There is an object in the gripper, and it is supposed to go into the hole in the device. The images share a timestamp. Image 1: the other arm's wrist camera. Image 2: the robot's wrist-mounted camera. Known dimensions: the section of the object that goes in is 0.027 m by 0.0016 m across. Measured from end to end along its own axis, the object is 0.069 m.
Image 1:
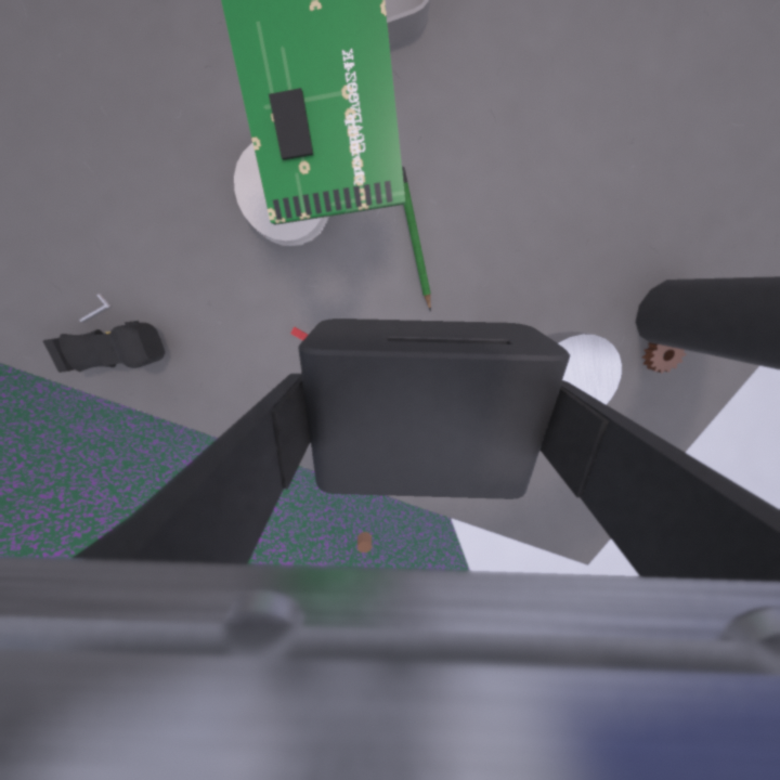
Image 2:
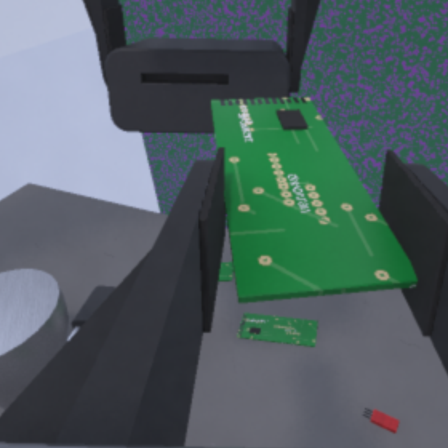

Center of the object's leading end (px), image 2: (260, 101)
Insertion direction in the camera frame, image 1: [-0.02, 0.89, 0.46]
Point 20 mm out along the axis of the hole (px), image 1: (460, 244)
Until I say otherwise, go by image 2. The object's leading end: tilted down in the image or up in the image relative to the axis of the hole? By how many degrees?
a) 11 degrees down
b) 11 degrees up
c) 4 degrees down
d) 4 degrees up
b
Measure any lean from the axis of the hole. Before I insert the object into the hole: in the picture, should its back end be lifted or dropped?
Lifted
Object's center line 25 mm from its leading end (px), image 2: (276, 145)
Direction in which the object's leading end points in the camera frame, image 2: [-0.14, -0.54, 0.83]
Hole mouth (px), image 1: (448, 340)
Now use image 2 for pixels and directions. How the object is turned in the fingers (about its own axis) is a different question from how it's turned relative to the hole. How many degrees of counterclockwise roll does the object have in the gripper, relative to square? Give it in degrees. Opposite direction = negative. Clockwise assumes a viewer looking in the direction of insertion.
-1
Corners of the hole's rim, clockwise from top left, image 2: (140, 73), (228, 74), (228, 84), (141, 83)
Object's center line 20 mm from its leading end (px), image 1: (317, 89)
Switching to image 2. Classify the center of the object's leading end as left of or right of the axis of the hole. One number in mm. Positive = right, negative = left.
24.6
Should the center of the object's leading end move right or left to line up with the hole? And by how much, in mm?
24.6 mm left
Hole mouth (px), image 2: (184, 79)
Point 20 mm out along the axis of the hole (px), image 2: (173, 91)
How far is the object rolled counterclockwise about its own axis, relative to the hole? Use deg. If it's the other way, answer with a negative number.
0
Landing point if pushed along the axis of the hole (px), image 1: (344, 335)
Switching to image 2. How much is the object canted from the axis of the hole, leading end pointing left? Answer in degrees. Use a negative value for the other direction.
9
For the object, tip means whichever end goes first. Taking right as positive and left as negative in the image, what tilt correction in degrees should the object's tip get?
9°
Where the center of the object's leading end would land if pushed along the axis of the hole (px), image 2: (260, 84)
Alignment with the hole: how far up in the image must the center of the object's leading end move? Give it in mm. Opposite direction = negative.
1.7
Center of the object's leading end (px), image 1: (337, 214)
